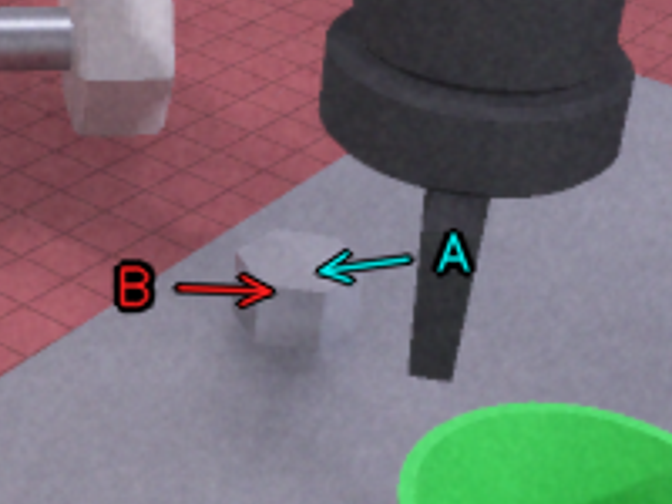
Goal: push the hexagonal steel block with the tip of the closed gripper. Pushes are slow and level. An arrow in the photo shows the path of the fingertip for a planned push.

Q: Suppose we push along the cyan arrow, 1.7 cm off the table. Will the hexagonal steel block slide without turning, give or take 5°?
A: Yes.
